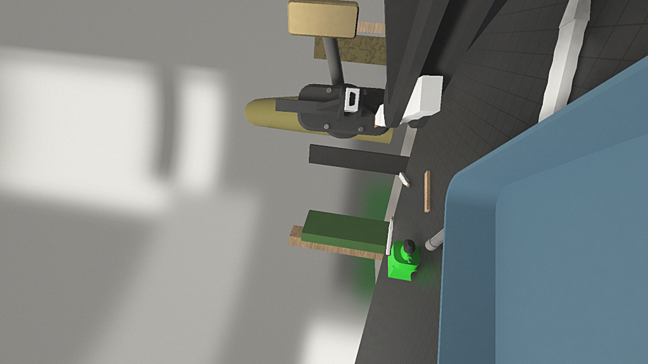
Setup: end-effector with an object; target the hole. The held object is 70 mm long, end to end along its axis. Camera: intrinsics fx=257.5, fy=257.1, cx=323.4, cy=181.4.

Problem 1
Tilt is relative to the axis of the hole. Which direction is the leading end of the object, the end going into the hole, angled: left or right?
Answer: left
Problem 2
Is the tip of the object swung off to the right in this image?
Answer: No.
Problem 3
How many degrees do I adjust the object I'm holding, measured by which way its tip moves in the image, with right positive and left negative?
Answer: 2°
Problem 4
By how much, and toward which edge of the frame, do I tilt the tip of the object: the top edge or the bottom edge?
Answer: 5° toward the top edge
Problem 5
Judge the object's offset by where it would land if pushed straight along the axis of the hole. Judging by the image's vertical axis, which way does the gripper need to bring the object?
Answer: Up
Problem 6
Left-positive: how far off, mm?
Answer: -11.8 mm
